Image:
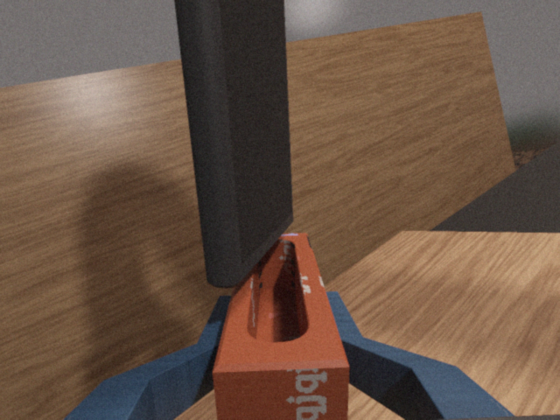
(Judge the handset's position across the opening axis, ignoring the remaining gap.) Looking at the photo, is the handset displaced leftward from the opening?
Yes
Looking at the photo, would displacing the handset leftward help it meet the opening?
No
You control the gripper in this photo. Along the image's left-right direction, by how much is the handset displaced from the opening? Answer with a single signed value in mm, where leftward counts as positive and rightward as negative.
+4.5 mm
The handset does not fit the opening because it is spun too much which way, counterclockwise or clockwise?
clockwise
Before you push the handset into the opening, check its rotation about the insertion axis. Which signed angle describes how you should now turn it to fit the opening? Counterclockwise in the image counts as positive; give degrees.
+18°
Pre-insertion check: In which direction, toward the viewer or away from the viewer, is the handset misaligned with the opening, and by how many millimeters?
Away from the viewer, 6.6 mm
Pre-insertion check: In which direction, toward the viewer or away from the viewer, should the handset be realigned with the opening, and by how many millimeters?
Toward the viewer, 6.6 mm
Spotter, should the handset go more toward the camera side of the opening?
Yes
